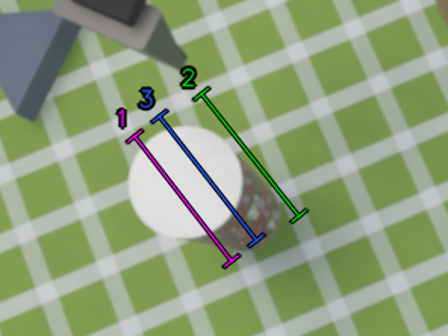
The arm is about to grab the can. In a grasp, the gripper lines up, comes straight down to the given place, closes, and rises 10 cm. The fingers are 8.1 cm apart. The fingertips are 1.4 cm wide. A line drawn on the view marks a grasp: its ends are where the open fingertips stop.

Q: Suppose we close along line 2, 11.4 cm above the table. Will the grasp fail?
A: Yes
